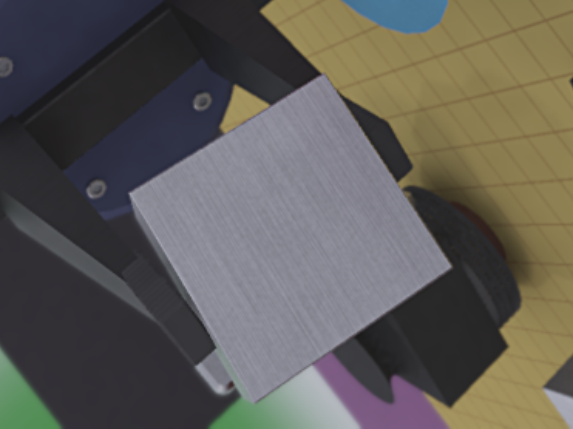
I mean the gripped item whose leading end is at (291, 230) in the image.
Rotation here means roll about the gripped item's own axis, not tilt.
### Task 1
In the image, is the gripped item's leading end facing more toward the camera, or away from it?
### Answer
Toward
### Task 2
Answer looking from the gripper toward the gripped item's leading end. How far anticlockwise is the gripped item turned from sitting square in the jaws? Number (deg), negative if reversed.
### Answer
+9
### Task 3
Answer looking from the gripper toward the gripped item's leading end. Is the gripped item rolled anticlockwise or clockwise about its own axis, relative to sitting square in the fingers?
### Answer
Anticlockwise
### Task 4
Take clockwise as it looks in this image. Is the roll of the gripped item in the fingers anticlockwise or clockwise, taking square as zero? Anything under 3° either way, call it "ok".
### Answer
Clockwise
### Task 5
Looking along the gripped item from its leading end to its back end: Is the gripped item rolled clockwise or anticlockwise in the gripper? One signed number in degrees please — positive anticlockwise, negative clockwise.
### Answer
-9
